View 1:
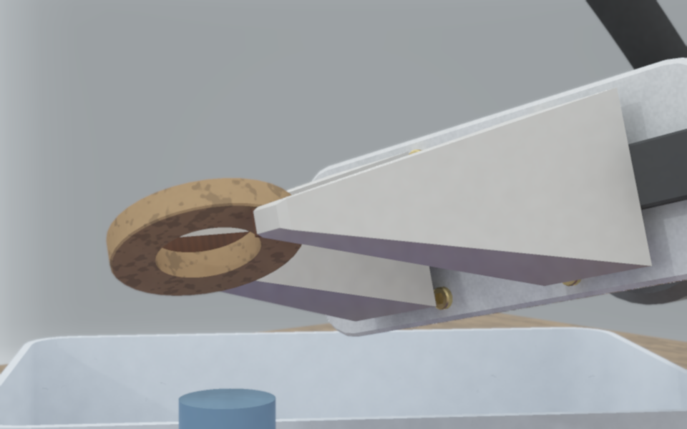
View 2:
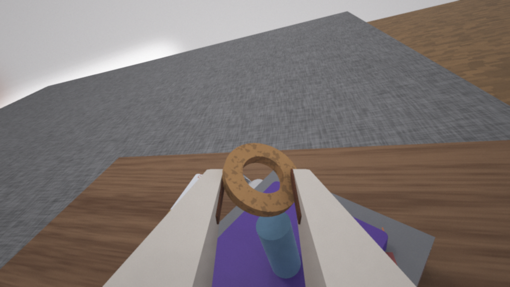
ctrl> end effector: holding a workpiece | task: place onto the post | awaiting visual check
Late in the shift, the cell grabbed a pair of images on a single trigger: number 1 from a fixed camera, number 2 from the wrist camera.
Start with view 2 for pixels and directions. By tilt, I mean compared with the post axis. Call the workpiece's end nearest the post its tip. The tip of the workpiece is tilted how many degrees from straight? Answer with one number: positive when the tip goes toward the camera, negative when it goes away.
-21°

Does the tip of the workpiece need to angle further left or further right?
Further right

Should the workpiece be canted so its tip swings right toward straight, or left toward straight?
Right

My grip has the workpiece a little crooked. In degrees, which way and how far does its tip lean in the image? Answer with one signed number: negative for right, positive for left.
27°

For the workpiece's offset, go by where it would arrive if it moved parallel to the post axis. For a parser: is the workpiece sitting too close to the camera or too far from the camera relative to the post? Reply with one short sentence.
It is too far from the camera.

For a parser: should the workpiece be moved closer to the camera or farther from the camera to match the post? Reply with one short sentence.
It should be moved closer to the camera.

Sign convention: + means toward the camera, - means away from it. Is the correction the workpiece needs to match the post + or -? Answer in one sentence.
The correction is +.
